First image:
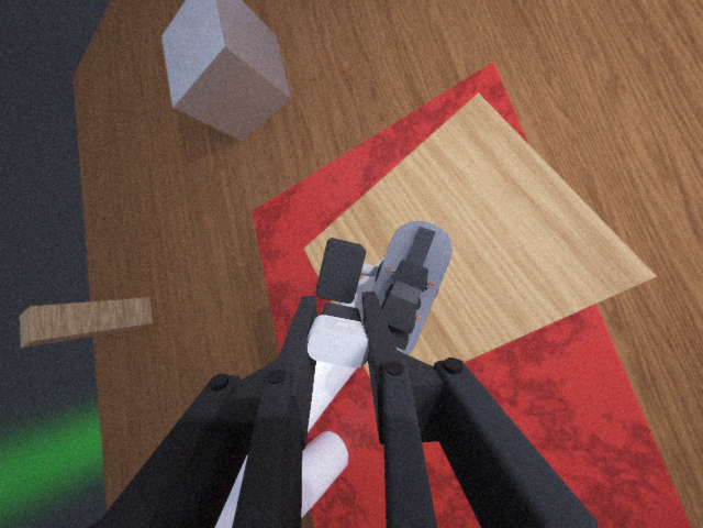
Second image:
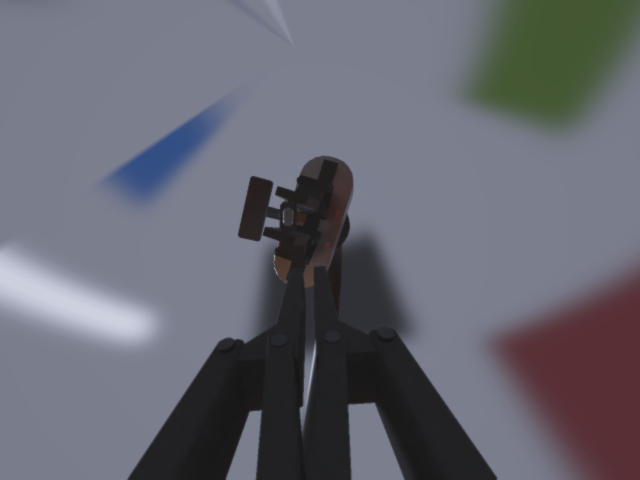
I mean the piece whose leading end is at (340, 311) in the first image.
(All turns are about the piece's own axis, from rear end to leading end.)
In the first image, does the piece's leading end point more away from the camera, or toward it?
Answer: away
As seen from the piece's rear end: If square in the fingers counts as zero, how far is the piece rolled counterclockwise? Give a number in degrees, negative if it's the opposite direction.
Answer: -15
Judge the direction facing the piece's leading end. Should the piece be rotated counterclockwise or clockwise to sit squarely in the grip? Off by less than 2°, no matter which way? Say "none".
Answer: clockwise
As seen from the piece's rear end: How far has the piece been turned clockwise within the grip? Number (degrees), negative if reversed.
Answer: 15
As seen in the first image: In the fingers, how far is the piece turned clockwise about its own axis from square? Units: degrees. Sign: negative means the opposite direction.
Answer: 15
